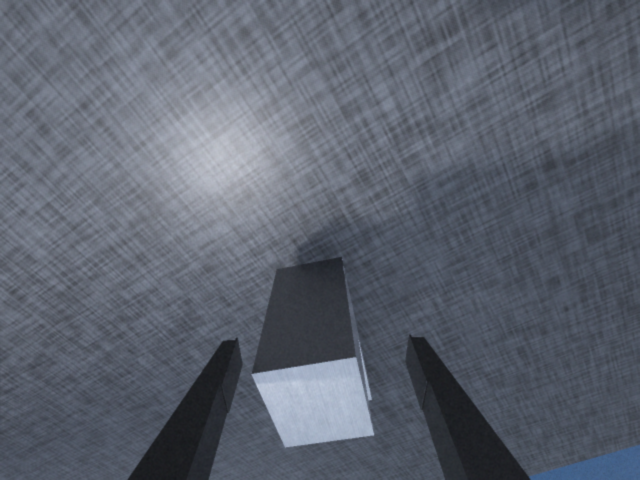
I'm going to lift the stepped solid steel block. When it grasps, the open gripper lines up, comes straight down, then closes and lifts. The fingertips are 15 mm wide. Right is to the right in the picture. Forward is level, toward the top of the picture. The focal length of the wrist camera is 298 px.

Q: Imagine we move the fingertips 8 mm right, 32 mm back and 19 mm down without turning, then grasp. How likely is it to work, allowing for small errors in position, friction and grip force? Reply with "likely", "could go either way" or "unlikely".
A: likely

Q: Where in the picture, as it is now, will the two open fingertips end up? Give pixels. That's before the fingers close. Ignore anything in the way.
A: (273, 368) and (404, 365)

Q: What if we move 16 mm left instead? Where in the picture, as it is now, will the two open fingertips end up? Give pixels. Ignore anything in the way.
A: (199, 351) and (366, 348)

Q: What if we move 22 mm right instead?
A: (296, 350) and (463, 347)
